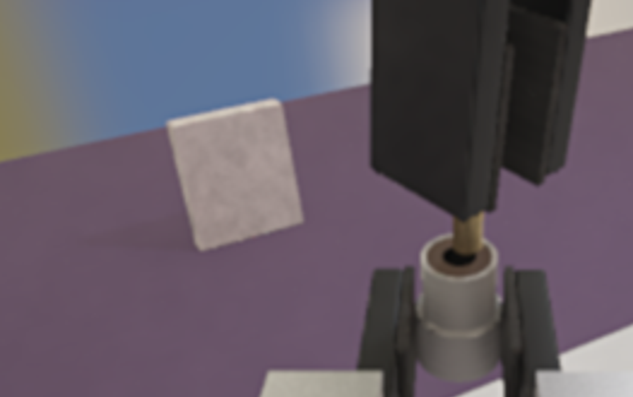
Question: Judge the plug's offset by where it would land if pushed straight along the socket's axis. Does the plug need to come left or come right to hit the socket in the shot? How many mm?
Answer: Left, 1.4 mm
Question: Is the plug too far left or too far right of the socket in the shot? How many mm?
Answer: Right, 1.4 mm
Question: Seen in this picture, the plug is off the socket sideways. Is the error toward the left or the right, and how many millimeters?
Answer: Toward the right, 1.4 mm
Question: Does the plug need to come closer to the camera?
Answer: Yes.
